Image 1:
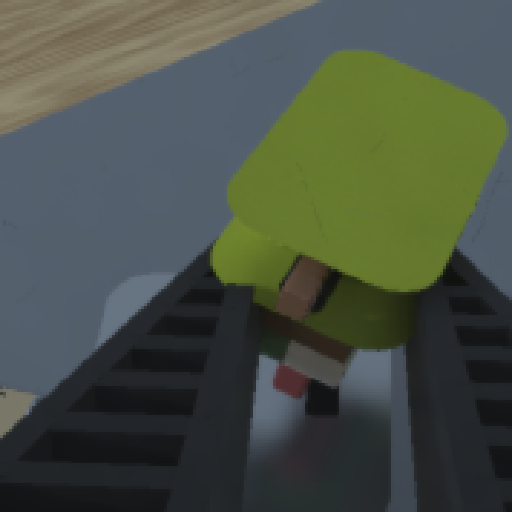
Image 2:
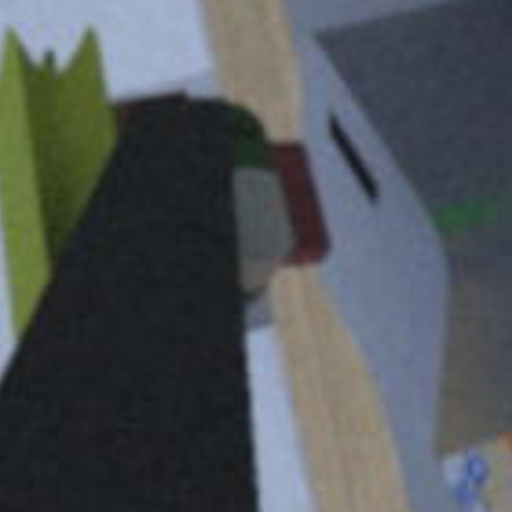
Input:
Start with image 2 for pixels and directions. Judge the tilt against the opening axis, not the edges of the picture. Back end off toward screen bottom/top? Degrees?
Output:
Toward screen top, 11.5°
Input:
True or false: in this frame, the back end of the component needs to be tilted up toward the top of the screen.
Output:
False
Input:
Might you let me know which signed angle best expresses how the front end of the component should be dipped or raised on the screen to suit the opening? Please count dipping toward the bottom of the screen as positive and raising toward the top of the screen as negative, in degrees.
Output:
-11.5°
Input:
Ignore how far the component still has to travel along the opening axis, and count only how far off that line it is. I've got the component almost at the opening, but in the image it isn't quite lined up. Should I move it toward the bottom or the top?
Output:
top
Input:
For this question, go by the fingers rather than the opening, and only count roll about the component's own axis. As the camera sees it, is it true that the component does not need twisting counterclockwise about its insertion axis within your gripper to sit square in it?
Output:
No
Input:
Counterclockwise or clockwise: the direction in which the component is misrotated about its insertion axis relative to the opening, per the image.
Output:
clockwise
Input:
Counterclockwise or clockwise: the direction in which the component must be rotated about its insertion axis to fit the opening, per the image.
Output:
counterclockwise
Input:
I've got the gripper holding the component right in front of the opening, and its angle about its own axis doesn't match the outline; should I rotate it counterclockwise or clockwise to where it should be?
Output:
Rotate it 19.1° counterclockwise.
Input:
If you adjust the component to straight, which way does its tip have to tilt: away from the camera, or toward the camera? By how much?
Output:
Toward the camera, 8.0 degrees
